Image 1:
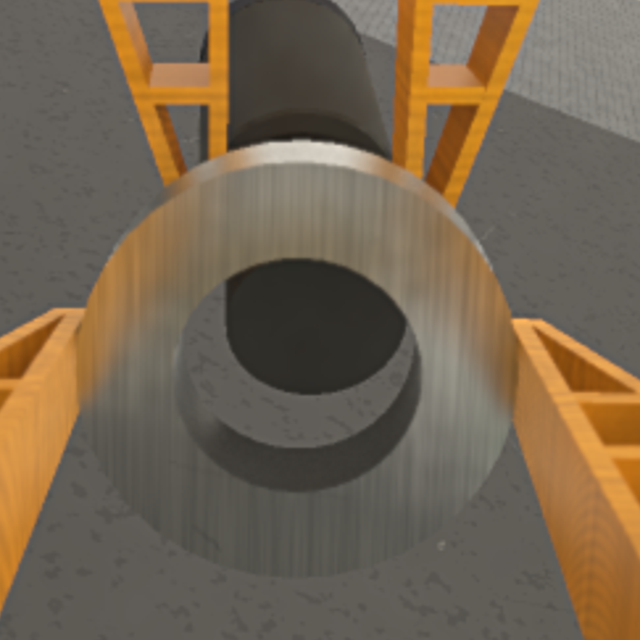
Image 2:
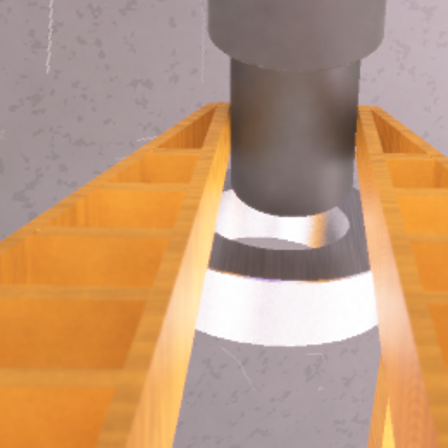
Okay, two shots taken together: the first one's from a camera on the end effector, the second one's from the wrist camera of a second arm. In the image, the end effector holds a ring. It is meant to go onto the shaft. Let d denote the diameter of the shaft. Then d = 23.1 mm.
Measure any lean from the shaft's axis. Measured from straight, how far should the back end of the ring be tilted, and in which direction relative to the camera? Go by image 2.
15.3°, away from the camera
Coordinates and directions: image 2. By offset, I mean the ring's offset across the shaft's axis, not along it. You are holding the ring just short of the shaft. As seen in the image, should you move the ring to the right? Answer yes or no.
Yes
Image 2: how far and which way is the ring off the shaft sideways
2.9 mm left
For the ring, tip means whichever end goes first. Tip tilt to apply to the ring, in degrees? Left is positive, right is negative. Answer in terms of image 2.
+5.0°
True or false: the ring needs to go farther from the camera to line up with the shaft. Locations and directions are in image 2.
True
